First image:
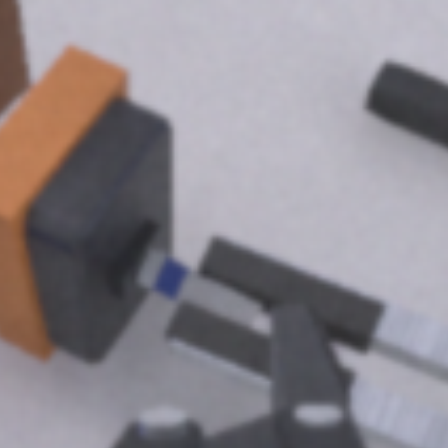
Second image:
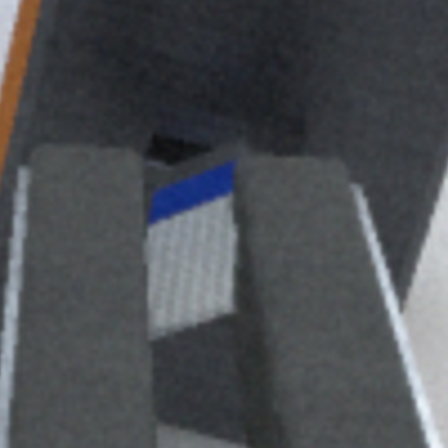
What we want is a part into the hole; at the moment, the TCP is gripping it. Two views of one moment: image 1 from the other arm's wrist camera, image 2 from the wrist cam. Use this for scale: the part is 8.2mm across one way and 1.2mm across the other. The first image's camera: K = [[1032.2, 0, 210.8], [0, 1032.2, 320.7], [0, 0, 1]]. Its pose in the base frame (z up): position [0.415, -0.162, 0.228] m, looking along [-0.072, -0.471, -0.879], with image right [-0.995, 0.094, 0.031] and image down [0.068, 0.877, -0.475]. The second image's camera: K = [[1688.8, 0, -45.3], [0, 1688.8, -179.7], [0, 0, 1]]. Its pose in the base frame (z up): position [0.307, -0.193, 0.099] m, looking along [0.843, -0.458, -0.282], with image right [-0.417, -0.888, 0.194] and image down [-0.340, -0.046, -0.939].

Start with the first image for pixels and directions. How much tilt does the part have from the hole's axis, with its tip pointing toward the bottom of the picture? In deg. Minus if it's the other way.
-2
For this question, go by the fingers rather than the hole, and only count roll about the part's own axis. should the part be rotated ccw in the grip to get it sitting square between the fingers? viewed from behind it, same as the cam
no
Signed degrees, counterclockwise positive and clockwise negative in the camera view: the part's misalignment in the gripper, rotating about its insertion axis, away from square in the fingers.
29°
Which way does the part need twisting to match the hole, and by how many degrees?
Clockwise, 39°
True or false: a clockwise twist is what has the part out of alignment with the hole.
False
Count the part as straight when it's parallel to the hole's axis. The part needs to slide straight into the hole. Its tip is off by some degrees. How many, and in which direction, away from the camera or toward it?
2 degrees, away from the camera.
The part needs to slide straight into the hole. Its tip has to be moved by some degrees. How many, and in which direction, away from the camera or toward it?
2 degrees, toward the camera.
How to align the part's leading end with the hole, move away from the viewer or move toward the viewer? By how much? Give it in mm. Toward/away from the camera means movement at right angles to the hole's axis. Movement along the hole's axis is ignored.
away, 0.2 mm
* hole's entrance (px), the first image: [143, 264]
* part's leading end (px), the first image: [144, 264]
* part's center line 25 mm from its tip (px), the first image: [241, 316]
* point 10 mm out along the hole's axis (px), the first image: [182, 283]
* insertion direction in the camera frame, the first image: [-0.87, -0.44, 0.21]
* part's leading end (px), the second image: [203, 160]
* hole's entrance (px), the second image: [202, 161]
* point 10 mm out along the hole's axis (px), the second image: [200, 216]
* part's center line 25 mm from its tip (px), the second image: [183, 304]
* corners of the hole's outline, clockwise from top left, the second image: [152, 135], [260, 162], [253, 188], [145, 160]
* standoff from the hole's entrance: 0.3 mm
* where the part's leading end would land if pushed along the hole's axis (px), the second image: [203, 159]
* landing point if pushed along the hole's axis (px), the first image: [143, 263]
